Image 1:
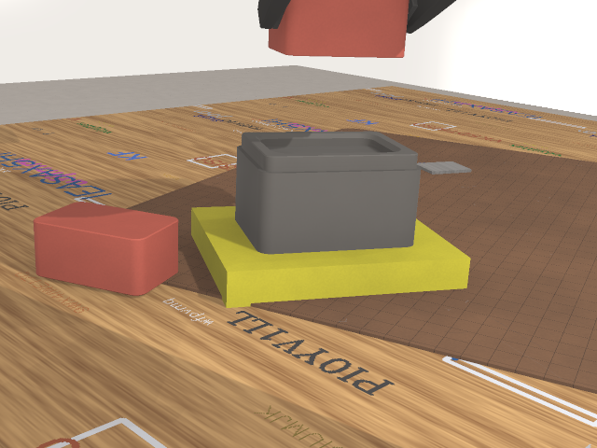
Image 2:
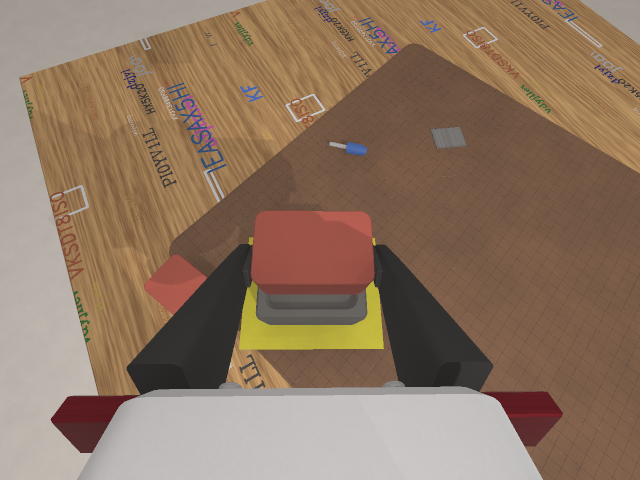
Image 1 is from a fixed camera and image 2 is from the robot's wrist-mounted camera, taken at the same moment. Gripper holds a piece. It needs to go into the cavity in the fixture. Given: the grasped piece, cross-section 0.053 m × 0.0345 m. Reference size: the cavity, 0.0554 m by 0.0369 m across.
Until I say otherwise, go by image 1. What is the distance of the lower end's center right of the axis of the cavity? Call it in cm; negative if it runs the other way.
0.09

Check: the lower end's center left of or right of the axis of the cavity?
right

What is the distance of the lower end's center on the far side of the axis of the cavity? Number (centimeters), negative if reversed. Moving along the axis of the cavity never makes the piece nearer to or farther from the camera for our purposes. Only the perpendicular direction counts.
-0.03
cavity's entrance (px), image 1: (327, 142)
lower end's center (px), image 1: (335, 52)
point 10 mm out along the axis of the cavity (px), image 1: (328, 120)
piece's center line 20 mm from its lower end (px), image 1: (338, 4)
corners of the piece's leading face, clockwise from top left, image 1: (267, 47), (376, 49), (406, 58), (287, 55)
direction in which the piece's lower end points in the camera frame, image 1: [-0.05, 0.95, 0.30]
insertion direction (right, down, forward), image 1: [-0.05, 0.95, 0.30]
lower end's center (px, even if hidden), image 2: (313, 261)
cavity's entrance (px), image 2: (311, 277)
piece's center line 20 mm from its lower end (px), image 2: (313, 248)
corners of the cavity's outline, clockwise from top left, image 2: (271, 250), (352, 250), (355, 306), (267, 306)
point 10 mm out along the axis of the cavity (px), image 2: (311, 273)
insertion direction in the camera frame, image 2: [-0.02, 0.35, 0.93]
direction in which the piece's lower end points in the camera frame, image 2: [-0.02, 0.36, 0.93]
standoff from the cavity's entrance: 3.97 cm
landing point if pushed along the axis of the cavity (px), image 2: (313, 278)
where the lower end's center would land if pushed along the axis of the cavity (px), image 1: (329, 142)

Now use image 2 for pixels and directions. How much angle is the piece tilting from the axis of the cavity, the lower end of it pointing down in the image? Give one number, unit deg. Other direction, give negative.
0
